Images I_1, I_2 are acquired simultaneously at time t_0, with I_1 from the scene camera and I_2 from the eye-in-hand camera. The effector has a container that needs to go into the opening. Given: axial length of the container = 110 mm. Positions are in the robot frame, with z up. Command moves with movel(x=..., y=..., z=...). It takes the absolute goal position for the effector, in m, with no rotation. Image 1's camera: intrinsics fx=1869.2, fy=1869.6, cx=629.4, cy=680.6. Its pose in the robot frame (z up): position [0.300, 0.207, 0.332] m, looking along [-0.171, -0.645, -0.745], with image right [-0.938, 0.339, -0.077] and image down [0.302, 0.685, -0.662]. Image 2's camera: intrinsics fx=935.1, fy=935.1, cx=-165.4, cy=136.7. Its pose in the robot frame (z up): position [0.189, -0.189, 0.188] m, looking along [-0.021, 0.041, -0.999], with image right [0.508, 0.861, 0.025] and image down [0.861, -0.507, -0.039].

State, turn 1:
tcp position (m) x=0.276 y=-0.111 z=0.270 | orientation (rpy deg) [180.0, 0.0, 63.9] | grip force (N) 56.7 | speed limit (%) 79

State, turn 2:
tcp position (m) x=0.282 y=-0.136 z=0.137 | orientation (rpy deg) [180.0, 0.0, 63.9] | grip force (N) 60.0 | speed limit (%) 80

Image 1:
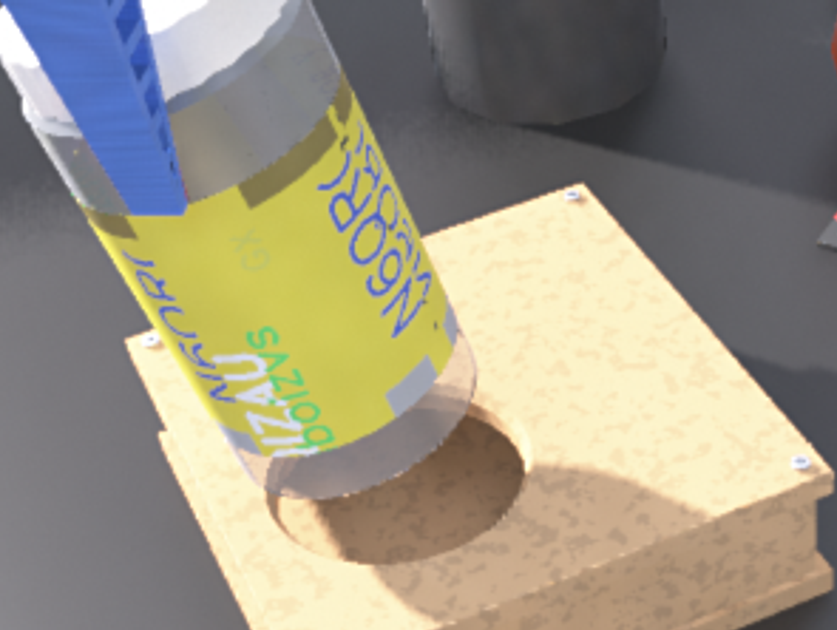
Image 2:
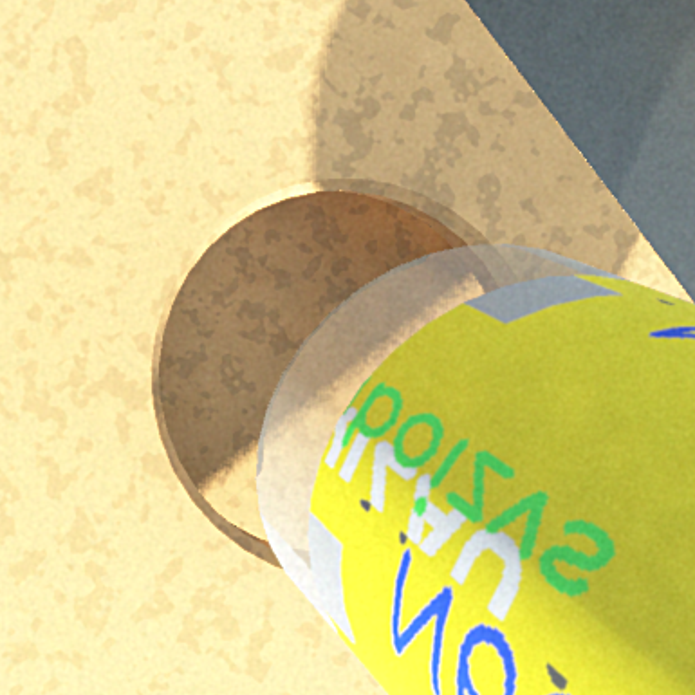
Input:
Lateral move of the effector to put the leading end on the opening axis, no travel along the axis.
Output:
movel(x=0.276, y=-0.136, z=0.137)
